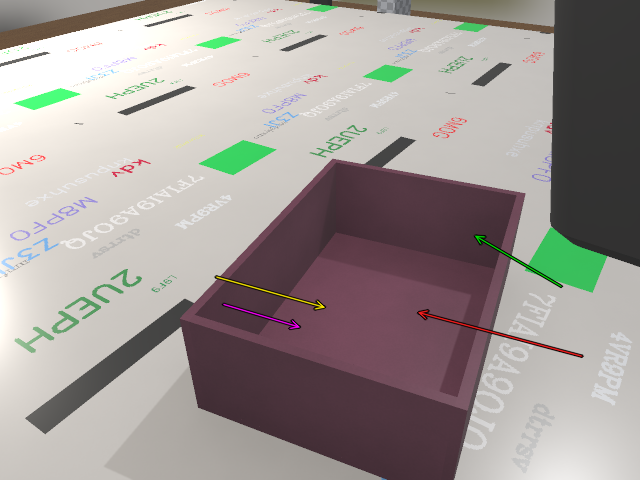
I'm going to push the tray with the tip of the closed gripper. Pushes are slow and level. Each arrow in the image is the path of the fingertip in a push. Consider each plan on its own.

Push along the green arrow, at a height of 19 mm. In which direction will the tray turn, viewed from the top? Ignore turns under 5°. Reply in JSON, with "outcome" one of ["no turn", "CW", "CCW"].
{"outcome": "CCW"}

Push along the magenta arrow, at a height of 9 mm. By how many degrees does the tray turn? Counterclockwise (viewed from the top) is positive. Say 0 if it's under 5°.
8
